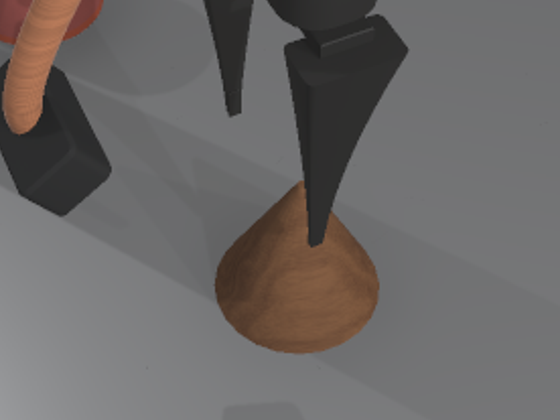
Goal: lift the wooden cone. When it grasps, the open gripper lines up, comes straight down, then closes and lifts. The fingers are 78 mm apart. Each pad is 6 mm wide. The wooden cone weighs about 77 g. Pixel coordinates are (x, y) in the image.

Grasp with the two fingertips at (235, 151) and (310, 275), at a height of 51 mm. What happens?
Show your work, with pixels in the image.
Way in: clear.
The fingers overlap it by 14 mm from their tips.
They meet a corner or a slope.
That's too steep for friction to hold.
Answer: It slips out as the fingers close.
